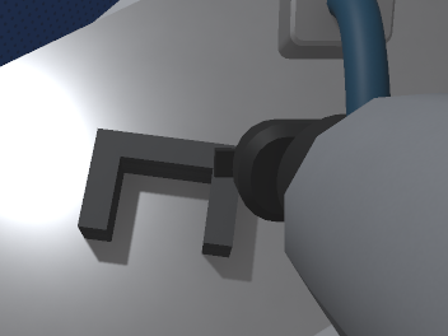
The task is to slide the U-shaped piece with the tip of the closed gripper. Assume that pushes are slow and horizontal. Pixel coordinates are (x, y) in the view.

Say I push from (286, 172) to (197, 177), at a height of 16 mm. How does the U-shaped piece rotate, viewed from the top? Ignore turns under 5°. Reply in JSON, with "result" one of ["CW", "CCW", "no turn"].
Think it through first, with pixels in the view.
In the view, it goes mostly left.
The center of mass is at (165, 182).
The push's line passes through the center of mass.
Pushing left, through the center of mass, slides it with almost no turn.
Answer: {"result": "no turn"}
